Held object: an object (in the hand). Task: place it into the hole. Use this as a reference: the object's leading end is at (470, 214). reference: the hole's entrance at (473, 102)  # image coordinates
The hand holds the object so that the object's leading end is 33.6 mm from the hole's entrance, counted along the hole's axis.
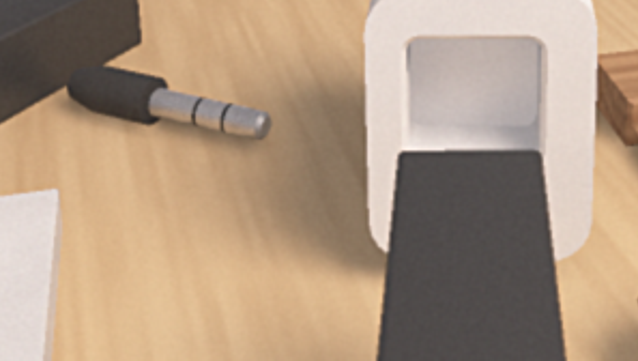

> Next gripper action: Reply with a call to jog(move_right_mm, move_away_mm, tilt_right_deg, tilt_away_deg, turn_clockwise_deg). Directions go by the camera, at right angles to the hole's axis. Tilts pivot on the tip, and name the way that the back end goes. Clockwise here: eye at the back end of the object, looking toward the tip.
jog(0.6, -0.4, 0, 0, 0)
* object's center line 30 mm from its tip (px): (470, 350)
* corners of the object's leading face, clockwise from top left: (396, 149), (543, 149), (540, 276), (399, 276)
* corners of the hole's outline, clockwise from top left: (405, 40), (542, 41), (540, 162), (407, 162)
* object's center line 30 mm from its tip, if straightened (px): (469, 351)
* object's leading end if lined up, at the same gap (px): (474, 211)
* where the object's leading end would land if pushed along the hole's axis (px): (470, 104)
